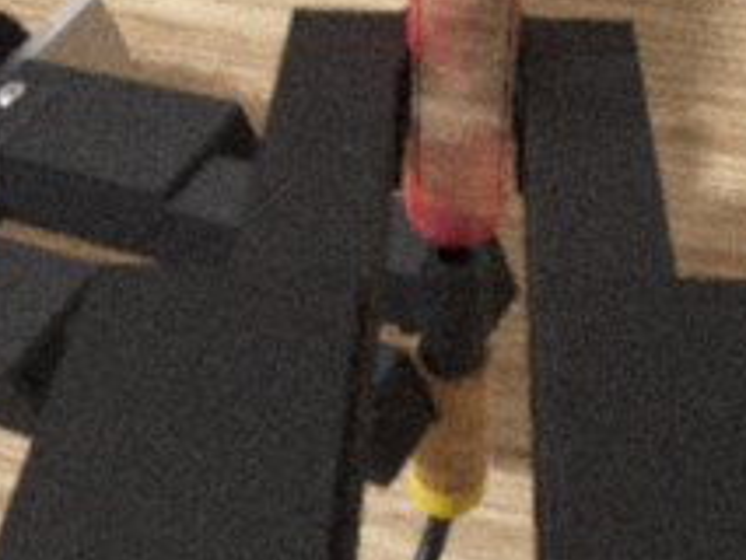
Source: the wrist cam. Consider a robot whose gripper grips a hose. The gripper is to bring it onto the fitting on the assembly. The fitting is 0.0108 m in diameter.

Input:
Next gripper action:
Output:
It's lined up and straight, so slide it straight on.
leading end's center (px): (457, 207)
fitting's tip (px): (455, 252)
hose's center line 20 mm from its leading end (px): (461, 108)
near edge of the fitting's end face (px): (454, 277)
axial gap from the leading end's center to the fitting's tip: 10.5 mm
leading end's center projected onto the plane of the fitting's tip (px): (455, 253)
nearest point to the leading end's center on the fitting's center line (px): (456, 206)
